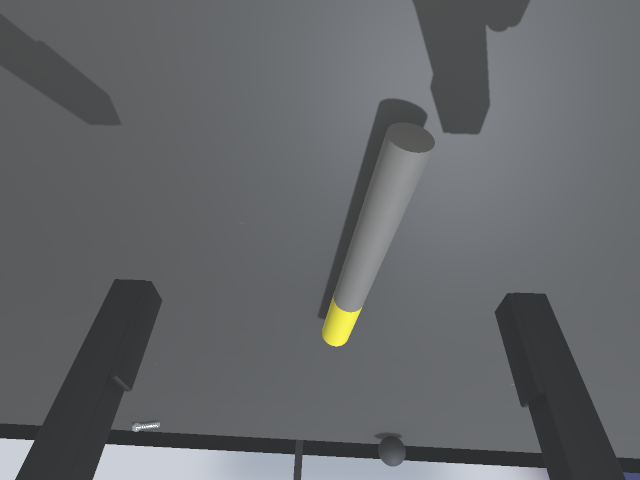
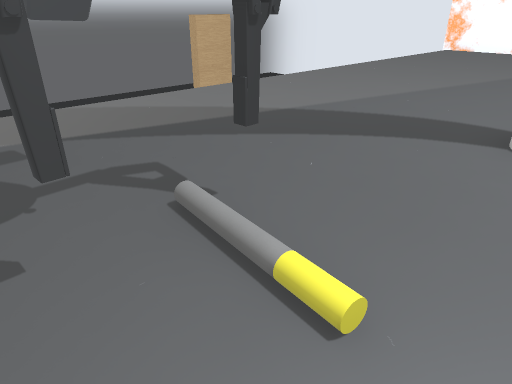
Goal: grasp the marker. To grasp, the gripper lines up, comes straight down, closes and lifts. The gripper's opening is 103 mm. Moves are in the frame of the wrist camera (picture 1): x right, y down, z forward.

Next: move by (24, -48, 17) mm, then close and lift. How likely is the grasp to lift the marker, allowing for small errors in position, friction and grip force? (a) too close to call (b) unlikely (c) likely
c

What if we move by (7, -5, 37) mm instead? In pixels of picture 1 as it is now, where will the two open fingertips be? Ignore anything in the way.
(212, 265) and (473, 274)
